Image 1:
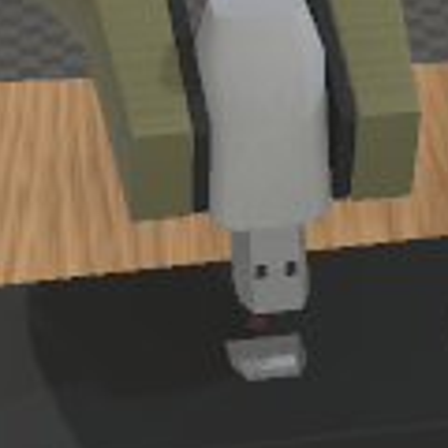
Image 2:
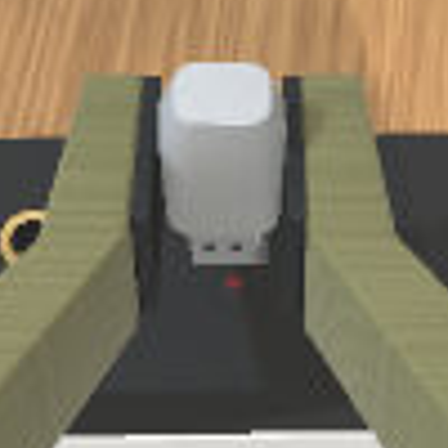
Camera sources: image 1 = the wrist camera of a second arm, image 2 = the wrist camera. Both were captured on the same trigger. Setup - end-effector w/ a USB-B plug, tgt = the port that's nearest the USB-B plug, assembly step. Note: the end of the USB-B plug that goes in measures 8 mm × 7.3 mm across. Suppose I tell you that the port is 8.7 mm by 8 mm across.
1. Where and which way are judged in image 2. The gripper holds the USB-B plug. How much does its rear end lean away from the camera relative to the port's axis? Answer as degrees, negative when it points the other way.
0

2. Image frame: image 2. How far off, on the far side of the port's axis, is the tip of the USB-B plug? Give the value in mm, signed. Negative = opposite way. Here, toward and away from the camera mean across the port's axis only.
-3.0

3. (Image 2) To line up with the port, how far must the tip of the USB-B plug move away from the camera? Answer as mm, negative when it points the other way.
3.0
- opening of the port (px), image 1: [268, 357]
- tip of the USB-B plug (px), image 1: [273, 295]
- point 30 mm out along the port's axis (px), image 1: [258, 130]
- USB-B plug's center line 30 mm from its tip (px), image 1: [260, 66]
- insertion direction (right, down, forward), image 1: [0.08, 0.93, 0.36]
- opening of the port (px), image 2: [233, 237]
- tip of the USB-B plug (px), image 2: [223, 239]
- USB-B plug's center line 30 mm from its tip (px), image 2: [222, 131]
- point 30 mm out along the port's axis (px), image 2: [231, 134]
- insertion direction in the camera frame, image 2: [-0.02, 0.44, 0.90]
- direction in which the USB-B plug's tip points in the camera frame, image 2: [-0.03, 0.44, 0.90]
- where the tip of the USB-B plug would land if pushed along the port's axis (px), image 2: [224, 257]
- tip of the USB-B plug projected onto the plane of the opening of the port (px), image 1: [275, 341]

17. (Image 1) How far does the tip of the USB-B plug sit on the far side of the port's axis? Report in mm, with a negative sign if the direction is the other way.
3.2

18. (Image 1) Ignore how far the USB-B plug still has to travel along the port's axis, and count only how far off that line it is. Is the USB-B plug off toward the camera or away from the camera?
away from the camera
